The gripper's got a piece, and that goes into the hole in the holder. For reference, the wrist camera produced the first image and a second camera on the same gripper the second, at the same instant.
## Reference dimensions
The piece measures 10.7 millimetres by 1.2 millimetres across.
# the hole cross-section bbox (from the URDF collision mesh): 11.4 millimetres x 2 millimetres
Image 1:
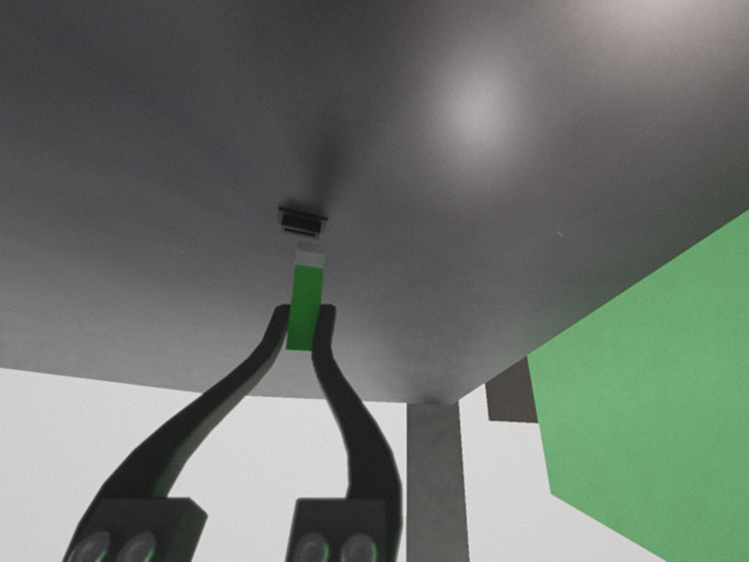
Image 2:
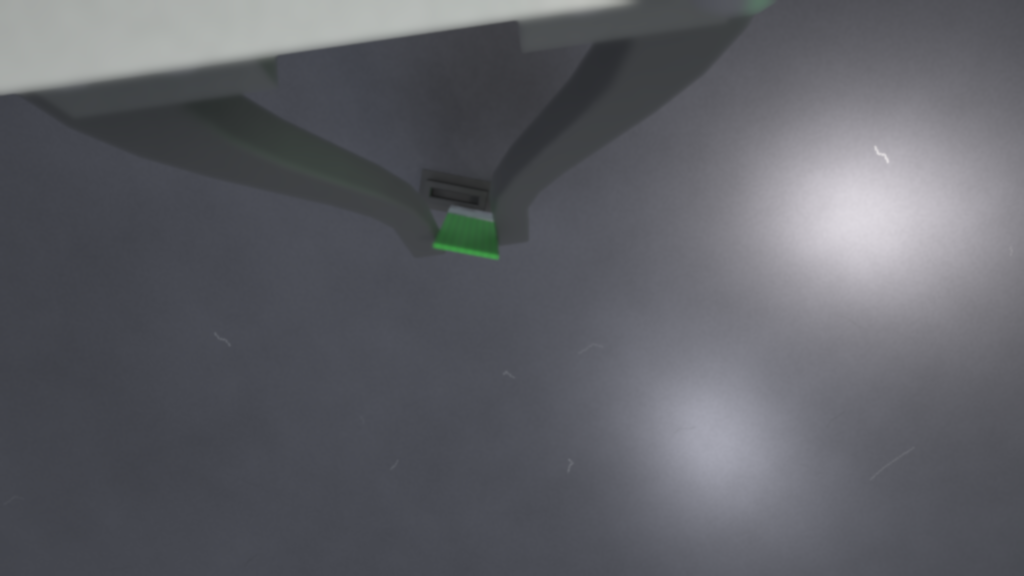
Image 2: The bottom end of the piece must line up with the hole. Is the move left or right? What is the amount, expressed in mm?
4.5 mm left
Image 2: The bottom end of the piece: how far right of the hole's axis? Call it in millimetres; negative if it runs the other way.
4.5
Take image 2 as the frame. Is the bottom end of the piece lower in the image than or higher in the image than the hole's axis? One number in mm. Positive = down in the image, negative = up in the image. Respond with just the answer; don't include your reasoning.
3.2
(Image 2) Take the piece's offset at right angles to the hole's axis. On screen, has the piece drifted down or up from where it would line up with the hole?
Down
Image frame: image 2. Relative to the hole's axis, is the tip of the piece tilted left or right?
left
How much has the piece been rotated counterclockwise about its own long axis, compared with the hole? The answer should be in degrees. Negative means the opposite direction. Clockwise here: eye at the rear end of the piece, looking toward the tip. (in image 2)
-0.7
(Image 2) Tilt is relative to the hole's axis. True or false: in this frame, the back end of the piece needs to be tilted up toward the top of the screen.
True
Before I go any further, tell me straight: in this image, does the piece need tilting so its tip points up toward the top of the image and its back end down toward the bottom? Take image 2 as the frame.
No
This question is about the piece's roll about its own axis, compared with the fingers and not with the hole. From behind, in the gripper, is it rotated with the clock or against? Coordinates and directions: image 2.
with
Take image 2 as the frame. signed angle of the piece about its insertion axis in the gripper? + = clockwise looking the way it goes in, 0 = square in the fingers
+19.5°
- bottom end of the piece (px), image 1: [311, 243]
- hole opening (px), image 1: [300, 232]
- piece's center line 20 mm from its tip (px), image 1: [307, 291]
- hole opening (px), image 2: [454, 197]
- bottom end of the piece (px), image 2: [473, 212]
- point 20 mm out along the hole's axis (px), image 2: [443, 206]
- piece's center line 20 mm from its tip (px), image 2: [470, 227]
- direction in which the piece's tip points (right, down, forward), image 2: [-0.04, -0.28, 0.96]
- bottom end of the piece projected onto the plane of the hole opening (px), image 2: [474, 210]
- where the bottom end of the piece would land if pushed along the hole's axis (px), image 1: [312, 238]
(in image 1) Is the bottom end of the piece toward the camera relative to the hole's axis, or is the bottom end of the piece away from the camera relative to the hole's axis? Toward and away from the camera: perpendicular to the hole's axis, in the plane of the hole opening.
away
